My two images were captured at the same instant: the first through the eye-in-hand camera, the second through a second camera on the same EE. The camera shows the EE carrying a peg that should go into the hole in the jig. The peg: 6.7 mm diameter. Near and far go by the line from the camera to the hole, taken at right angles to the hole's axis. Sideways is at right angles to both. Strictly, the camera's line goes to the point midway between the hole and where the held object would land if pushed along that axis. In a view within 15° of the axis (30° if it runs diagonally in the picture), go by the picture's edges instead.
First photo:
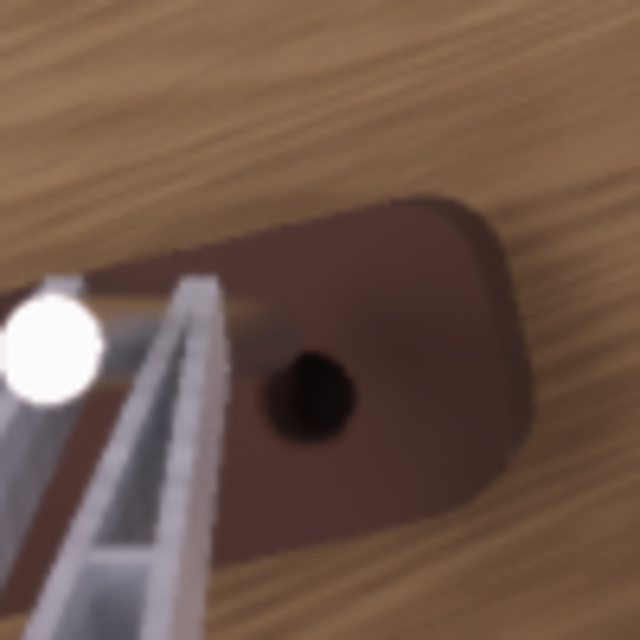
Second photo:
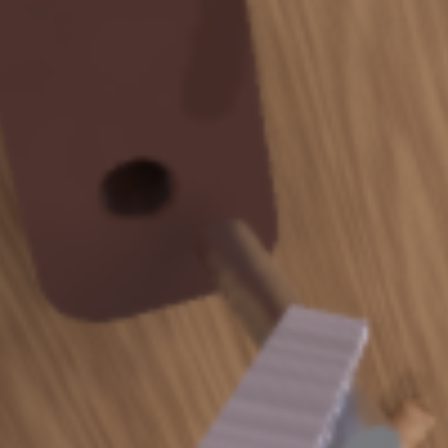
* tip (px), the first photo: (265, 335)
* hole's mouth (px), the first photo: (307, 399)
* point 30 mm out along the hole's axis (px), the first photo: (216, 452)
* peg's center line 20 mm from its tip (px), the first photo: (183, 340)
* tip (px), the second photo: (224, 243)
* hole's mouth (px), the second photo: (137, 191)
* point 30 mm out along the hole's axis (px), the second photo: (186, 330)
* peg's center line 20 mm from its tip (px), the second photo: (281, 328)
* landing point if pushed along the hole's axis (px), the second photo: (199, 185)
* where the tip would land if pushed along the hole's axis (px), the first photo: (304, 318)

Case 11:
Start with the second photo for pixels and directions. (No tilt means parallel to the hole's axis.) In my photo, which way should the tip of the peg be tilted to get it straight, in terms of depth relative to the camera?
Toward the camera

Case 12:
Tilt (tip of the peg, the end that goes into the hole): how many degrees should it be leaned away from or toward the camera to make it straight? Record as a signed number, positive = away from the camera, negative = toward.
-2°

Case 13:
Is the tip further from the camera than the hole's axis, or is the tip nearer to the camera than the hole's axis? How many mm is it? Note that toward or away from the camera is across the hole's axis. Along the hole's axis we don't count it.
2.3 mm further

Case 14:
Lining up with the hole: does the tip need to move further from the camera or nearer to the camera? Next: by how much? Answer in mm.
2.3 mm nearer

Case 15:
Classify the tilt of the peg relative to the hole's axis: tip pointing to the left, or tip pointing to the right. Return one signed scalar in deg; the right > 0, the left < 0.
-6

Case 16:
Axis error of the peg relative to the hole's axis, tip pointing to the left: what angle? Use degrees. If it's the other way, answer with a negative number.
6
